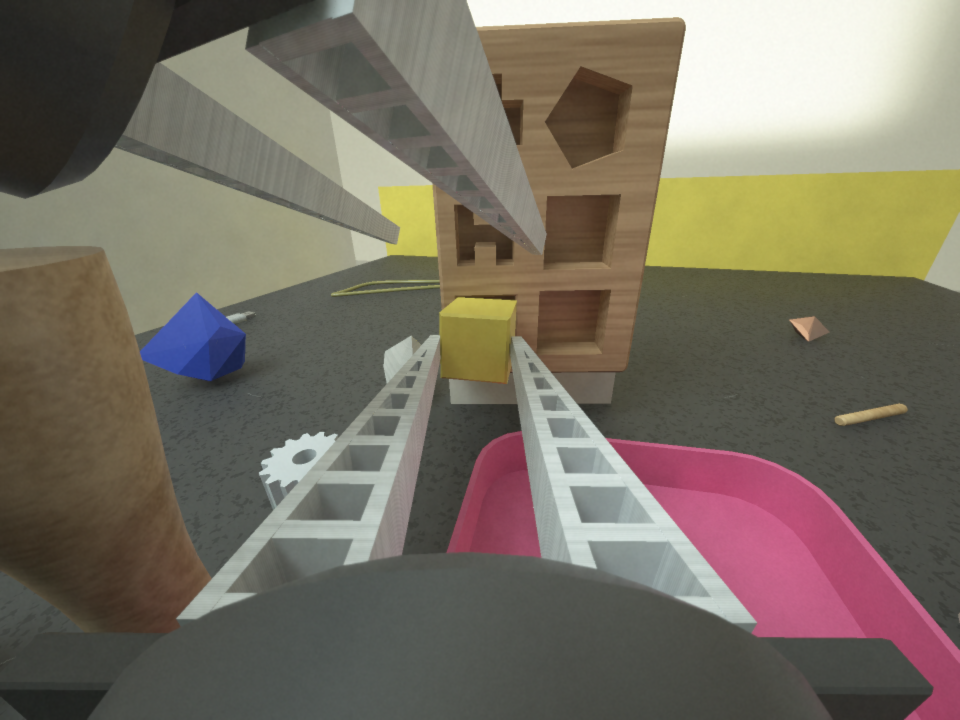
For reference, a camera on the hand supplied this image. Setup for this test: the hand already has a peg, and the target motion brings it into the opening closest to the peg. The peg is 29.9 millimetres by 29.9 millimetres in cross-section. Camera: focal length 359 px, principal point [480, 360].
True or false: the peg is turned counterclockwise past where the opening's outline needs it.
False
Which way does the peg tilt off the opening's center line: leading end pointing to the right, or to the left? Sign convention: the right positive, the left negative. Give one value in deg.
8
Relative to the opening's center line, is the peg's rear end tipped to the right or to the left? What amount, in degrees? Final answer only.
8° left
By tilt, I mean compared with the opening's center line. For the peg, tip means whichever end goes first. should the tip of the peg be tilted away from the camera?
no
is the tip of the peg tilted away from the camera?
yes
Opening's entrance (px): [486, 324]
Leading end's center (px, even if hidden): [486, 327]
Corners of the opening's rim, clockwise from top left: [456, 297], [515, 296], [514, 350], [459, 351]
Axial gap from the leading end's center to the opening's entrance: 3.3 mm
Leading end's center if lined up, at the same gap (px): [486, 327]
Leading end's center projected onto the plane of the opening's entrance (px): [486, 324]
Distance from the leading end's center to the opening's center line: 0.1 mm
